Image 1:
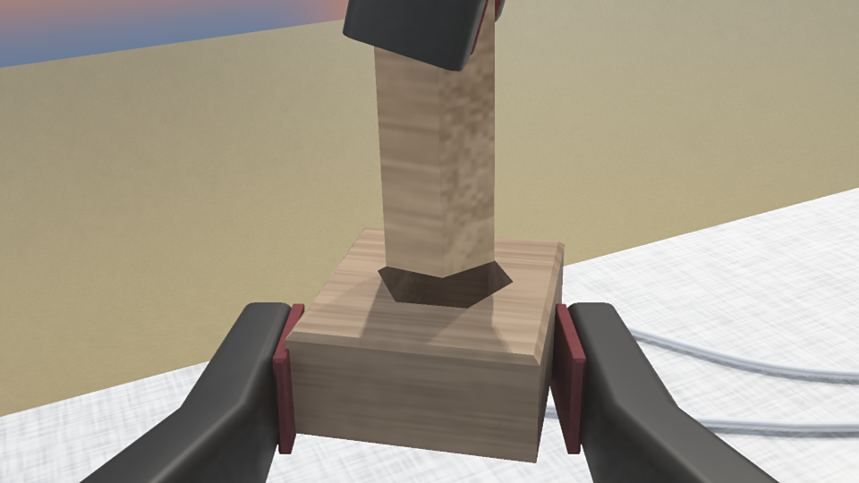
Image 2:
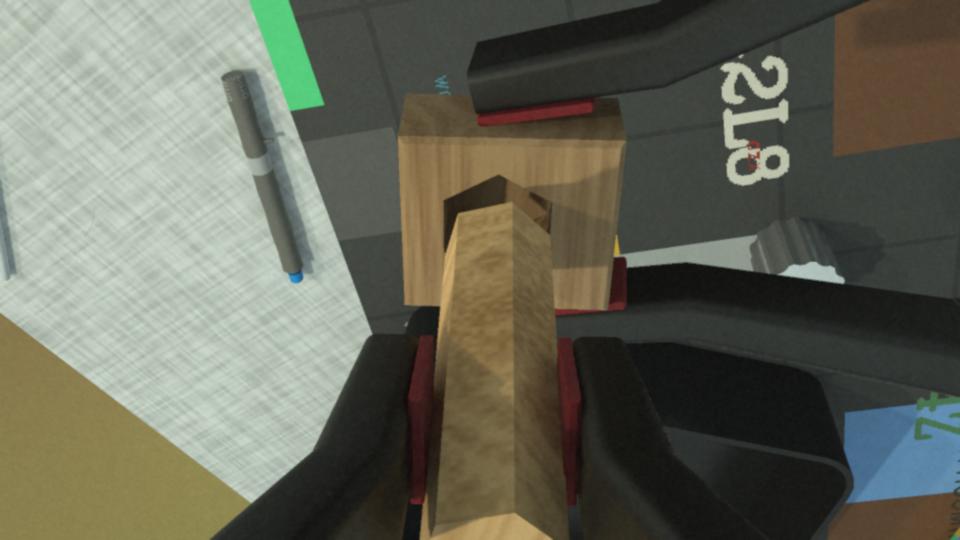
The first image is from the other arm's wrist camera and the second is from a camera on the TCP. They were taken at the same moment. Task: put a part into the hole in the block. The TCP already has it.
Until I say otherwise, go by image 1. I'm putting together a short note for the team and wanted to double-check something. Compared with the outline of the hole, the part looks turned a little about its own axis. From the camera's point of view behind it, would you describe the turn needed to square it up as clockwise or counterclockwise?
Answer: Counterclockwise
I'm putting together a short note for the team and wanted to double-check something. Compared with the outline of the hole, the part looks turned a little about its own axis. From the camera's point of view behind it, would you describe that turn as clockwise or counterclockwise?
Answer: Clockwise
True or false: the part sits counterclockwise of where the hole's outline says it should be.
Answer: False.
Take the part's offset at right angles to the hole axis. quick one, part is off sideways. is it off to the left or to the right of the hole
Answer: to the left
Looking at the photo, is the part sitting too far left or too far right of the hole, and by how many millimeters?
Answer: Too far left, 0.8 mm
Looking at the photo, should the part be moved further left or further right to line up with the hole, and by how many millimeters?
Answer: Further right, 0.8 mm
